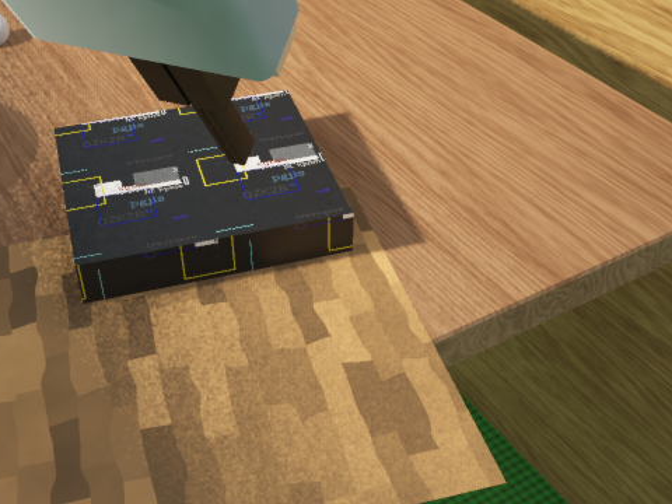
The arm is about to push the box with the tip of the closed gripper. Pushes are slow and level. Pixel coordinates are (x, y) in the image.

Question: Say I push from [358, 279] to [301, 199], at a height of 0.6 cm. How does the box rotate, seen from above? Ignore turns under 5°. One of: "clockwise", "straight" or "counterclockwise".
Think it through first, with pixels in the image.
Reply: In the image, it goes mostly up.
The center of mass is at [195, 186]. Projected to the push's height, it's at [196, 196].
The push's line passes right of the center of mass.
Pushing up, right of the center of mass, turns it counterclockwise.
Answer: counterclockwise
